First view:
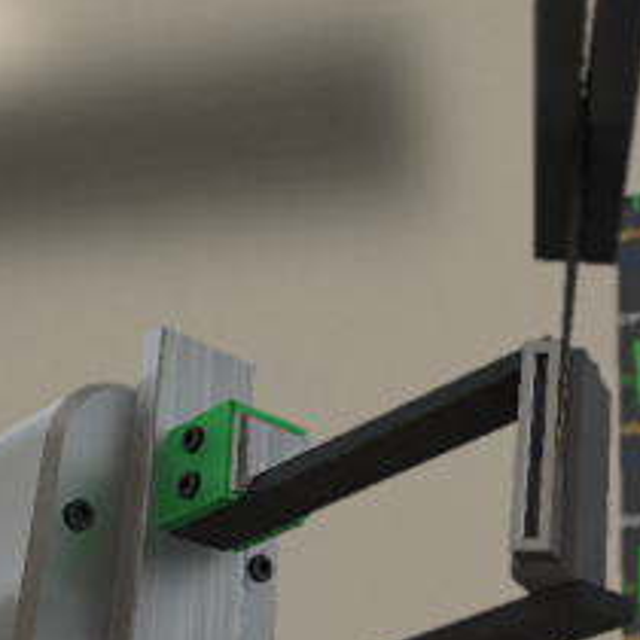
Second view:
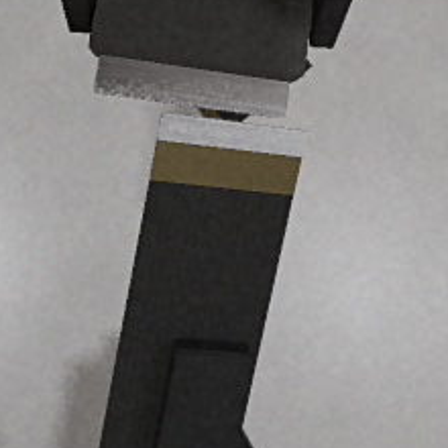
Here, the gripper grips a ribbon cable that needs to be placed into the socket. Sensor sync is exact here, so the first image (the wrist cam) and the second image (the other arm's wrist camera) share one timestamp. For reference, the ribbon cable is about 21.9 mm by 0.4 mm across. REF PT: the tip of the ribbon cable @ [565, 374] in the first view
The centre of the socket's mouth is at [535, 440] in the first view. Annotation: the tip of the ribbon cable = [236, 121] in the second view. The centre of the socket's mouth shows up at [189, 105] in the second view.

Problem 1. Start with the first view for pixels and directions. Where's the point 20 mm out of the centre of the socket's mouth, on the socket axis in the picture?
[485, 375]

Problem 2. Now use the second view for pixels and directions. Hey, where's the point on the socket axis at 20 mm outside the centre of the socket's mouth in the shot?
[169, 253]

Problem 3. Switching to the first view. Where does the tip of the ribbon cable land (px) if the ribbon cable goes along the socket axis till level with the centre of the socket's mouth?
[567, 378]

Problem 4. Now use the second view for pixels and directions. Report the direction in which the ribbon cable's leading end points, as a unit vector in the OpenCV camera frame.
[0.19, -0.97, -0.16]

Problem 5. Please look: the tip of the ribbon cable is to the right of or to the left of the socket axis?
Right

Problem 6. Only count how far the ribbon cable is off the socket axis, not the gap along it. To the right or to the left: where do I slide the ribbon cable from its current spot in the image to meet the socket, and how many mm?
To the left, 7 mm

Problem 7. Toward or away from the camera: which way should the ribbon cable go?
Toward the camera

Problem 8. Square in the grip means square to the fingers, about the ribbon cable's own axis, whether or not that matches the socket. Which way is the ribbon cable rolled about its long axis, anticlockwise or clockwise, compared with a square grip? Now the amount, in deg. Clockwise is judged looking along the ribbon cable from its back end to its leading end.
Clockwise, 2°

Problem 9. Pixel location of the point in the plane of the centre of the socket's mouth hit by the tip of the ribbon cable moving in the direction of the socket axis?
[237, 112]

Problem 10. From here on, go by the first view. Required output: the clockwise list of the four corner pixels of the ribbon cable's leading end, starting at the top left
[572, 296], [575, 296], [557, 457], [554, 457]

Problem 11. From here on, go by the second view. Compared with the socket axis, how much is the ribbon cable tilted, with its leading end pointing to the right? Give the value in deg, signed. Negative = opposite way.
4

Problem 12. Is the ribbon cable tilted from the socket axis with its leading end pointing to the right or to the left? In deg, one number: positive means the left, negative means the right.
-4

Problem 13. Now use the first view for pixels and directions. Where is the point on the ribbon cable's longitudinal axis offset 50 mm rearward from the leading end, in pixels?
[581, 146]

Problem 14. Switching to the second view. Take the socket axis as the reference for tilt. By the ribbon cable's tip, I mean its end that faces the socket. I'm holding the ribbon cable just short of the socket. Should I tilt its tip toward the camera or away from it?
Away from the camera.

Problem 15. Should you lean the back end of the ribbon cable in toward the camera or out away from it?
toward

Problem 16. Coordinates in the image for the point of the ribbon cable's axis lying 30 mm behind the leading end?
[197, 312]

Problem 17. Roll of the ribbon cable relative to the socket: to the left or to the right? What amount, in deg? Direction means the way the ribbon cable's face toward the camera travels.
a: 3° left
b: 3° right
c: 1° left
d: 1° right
b
